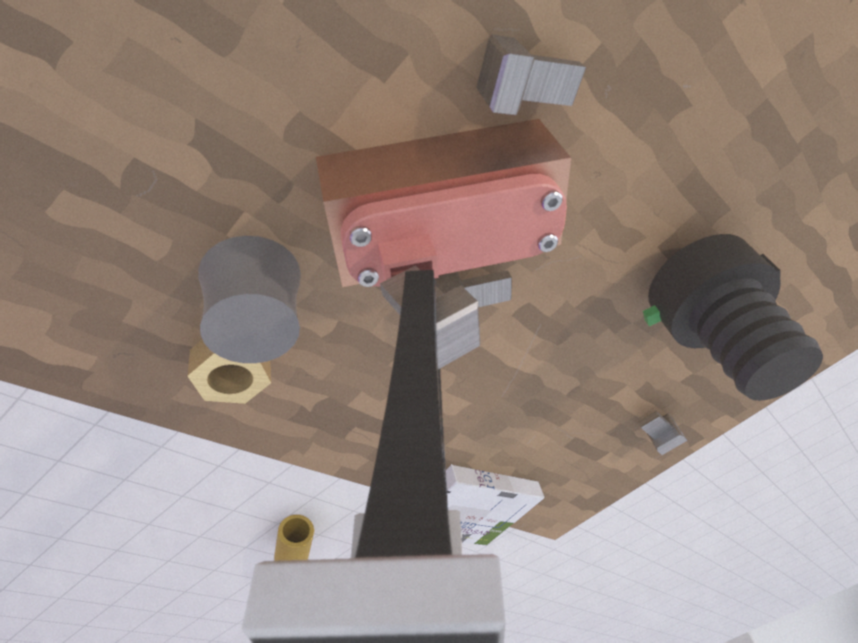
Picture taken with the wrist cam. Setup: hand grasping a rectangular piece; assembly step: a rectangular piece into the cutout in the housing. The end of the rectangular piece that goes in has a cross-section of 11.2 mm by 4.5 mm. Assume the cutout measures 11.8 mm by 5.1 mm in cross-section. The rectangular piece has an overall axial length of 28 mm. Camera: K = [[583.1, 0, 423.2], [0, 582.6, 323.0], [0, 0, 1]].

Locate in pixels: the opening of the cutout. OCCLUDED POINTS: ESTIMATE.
[411, 271]

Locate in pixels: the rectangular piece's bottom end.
[398, 279]

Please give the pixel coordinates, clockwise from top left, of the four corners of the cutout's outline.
[389, 268], [432, 260], [433, 274], [391, 282]

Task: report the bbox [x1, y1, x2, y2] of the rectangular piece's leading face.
[380, 266, 414, 292]

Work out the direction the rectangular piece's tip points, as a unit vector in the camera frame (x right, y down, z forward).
[-0.53, -0.58, 0.62]

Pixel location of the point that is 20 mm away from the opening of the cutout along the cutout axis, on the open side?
[427, 320]

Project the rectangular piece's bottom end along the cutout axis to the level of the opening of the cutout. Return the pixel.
[396, 275]

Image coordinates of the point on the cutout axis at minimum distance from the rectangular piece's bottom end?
[413, 275]

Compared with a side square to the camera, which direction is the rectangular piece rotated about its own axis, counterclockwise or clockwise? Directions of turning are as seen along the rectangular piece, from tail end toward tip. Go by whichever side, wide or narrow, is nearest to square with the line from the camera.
clockwise

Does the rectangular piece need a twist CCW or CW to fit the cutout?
It needs a 3° twist CW.

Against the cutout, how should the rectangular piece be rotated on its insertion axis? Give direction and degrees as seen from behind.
Clockwise 3°

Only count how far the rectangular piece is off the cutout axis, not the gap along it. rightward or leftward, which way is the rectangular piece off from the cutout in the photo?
leftward

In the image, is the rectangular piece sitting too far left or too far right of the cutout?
Left

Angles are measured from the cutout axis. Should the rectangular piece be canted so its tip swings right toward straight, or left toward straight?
Right
